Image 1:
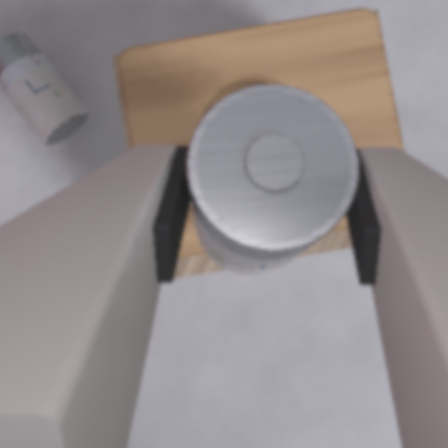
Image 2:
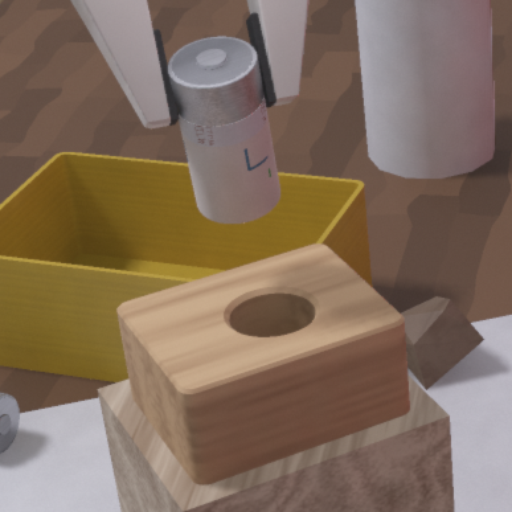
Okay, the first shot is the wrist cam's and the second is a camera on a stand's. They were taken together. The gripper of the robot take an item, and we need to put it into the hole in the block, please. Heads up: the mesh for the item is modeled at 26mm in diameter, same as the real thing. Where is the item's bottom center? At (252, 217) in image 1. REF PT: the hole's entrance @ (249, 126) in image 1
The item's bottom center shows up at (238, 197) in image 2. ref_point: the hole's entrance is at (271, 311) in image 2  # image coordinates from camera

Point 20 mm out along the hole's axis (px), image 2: (265, 254)
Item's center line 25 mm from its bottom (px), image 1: (261, 196)
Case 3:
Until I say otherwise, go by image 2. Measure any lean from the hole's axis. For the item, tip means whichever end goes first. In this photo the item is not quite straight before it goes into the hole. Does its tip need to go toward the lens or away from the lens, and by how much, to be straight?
Toward the lens, 11°
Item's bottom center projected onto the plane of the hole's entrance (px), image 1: (254, 216)
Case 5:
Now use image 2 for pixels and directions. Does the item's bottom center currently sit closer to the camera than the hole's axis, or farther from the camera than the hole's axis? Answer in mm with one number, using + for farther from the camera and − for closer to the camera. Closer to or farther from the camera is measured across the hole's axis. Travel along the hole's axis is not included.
24
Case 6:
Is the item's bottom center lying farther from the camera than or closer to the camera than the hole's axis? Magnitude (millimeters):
24 mm farther
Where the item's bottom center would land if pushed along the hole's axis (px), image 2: (248, 275)
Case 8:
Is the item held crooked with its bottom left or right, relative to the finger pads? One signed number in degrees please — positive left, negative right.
-5
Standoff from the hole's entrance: 28 mm
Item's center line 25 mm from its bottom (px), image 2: (226, 131)
